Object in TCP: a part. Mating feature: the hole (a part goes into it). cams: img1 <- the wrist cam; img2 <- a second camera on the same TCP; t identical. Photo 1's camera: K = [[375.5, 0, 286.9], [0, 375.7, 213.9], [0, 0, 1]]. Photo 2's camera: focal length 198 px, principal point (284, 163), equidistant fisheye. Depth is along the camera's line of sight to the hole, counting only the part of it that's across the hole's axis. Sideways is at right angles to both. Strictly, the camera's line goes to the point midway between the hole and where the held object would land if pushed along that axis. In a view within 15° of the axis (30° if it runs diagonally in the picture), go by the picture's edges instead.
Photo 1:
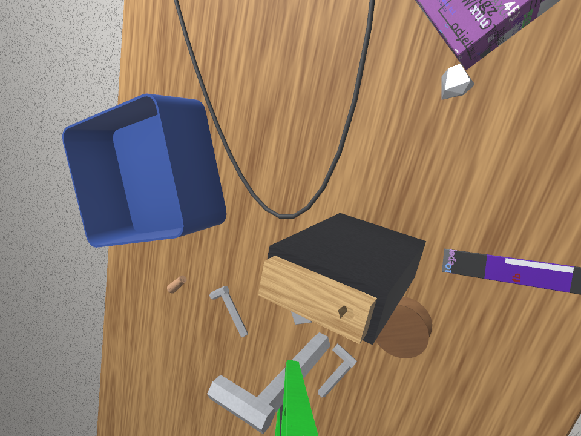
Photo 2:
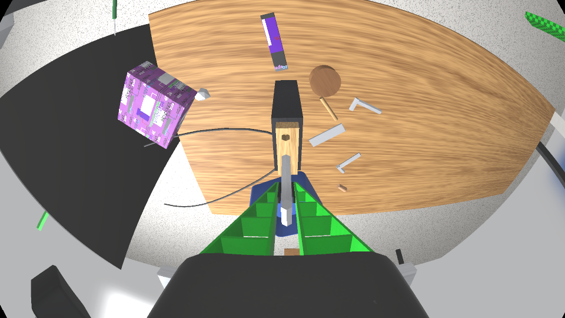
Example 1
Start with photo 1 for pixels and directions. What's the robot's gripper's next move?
It's lined up and straight, so slide it straight in.

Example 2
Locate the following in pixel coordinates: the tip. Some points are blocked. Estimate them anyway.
(322, 340)

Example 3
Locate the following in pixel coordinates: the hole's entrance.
(346, 313)

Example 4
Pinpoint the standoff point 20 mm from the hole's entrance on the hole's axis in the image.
(332, 329)

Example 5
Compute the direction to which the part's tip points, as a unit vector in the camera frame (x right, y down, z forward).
[0.49, -0.18, 0.85]

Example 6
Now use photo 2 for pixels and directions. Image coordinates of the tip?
(285, 157)

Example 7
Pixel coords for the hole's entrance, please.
(285, 137)

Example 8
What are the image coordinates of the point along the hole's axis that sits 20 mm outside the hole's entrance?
(285, 149)

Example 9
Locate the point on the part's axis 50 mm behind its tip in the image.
(286, 200)

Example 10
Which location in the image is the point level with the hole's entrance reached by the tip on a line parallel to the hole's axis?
(285, 137)

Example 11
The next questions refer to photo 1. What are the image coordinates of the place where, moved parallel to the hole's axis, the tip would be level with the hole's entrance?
(346, 313)
